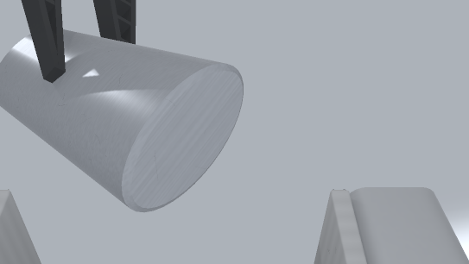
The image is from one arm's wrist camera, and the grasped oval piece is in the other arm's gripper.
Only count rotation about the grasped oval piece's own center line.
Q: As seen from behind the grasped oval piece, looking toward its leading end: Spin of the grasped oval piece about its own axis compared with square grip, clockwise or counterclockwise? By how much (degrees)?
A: counterclockwise, 17°
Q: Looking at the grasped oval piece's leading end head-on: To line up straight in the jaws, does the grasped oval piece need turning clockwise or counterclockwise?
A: counterclockwise
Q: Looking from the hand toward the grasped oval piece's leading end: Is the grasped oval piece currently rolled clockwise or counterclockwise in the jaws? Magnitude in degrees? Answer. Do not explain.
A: counterclockwise, 17°
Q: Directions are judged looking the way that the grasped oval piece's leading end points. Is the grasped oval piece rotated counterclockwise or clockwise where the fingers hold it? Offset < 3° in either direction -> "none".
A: counterclockwise
